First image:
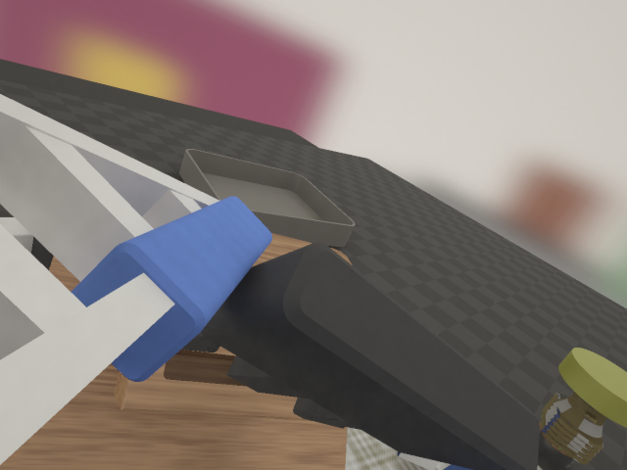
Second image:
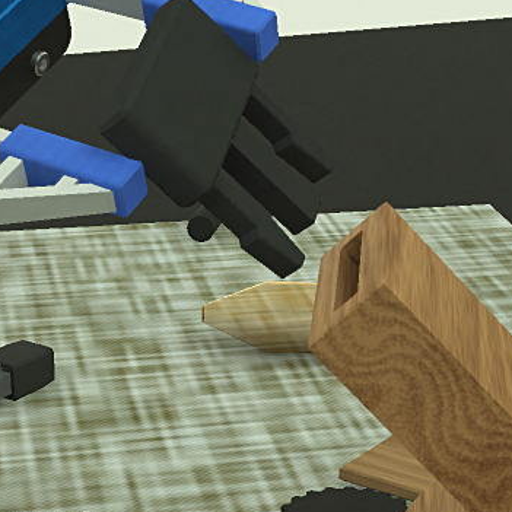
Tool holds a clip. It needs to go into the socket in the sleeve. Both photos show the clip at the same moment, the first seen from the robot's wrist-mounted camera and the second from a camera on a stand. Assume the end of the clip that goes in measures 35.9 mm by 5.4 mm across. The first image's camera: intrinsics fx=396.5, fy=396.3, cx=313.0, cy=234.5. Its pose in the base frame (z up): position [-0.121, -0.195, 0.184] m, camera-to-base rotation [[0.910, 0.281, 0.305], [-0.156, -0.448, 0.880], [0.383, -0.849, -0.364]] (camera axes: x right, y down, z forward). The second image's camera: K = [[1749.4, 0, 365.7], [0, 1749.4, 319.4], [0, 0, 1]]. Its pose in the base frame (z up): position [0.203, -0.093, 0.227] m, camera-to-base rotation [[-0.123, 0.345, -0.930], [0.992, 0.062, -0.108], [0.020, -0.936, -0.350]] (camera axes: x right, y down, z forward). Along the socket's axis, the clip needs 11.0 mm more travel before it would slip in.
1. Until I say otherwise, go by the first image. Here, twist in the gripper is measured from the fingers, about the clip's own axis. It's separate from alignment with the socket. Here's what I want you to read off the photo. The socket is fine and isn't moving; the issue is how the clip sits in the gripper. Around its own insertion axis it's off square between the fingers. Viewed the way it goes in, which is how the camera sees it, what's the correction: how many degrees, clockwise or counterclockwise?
15.7 degrees clockwise
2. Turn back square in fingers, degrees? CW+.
+15.7°
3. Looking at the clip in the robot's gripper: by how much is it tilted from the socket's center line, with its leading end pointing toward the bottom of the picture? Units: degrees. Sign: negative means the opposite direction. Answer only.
-0.9
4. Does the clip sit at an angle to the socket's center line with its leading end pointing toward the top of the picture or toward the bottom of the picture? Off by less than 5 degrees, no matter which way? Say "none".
none
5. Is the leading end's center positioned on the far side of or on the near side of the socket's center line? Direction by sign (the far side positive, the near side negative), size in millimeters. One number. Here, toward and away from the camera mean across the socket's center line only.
-4.8
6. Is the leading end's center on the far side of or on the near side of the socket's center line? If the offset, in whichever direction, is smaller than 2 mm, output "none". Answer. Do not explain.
Near side
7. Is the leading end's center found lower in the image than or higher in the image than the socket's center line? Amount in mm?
0.5 mm higher
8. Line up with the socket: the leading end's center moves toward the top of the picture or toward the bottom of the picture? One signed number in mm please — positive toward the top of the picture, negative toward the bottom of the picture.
-0.5
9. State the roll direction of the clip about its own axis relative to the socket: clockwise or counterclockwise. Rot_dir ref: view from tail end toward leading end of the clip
Clockwise
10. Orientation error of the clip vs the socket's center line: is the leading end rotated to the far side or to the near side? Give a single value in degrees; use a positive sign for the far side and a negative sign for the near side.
-9.7
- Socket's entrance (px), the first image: x=253, y=372
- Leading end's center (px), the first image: x=247, y=369
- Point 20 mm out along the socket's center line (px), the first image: x=290, y=372
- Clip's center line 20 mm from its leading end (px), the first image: x=310, y=371
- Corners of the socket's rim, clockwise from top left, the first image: x=168, y=347, x=328, y=366, x=326, y=393, x=162, y=378
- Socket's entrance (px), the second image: x=348, y=269
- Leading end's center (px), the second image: x=309, y=218
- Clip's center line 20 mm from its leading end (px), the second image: x=233, y=146
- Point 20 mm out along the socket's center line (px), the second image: x=274, y=191
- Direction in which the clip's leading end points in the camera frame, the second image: [0.67, 0.63, 0.40]
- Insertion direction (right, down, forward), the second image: [0.67, 0.70, 0.24]
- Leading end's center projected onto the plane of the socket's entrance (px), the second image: x=349, y=260
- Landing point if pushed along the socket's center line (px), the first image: x=231, y=369
